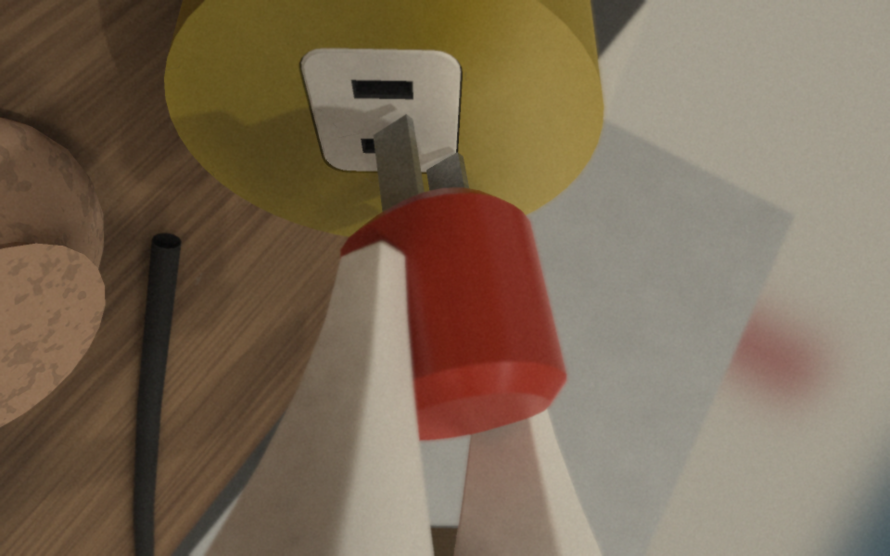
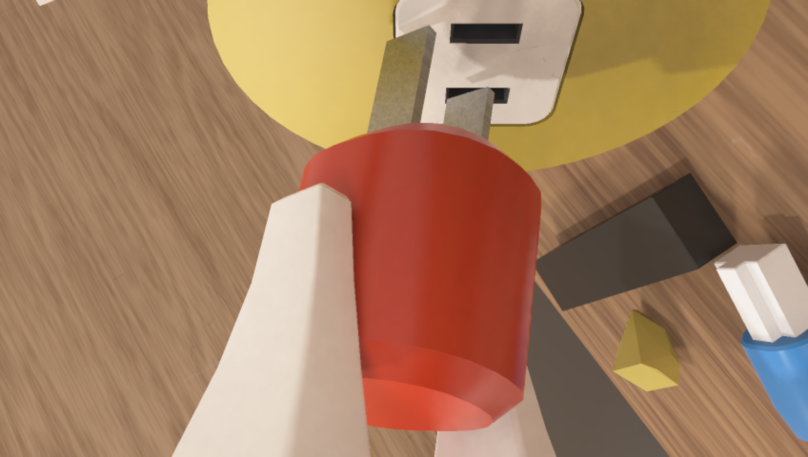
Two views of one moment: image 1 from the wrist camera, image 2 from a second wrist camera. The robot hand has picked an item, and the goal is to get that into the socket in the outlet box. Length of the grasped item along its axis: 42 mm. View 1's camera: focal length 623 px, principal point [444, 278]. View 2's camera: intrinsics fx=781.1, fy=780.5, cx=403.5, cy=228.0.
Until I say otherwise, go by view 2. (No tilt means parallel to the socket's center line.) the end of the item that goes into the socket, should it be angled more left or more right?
left
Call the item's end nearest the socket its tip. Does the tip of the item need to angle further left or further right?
Further left
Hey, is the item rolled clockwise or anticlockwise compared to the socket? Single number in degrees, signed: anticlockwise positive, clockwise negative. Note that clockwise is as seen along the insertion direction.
+37
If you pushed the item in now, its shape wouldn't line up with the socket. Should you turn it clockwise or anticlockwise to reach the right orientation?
Turn it clockwise.
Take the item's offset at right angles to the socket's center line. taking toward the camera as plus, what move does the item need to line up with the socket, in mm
-3 mm
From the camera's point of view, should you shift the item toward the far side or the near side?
The far side
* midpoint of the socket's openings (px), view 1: [385, 119]
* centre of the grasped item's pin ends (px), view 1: [419, 144]
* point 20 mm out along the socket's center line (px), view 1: [378, 236]
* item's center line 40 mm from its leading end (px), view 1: [460, 400]
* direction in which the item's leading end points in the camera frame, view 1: [-0.14, -0.89, 0.43]
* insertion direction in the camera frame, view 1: [0.01, -0.90, 0.43]
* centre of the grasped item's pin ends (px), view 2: [442, 65]
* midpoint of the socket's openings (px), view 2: [481, 66]
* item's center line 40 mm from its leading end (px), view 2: [387, 383]
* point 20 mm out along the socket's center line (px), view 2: [487, 206]
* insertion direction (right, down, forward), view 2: [0.01, -0.90, 0.43]
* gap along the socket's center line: 0.2 cm
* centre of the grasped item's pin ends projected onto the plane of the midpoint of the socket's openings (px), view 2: [442, 51]
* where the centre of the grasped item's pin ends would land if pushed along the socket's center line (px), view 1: [420, 133]
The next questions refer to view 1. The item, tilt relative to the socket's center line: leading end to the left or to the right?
left
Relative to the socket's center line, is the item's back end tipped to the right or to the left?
right
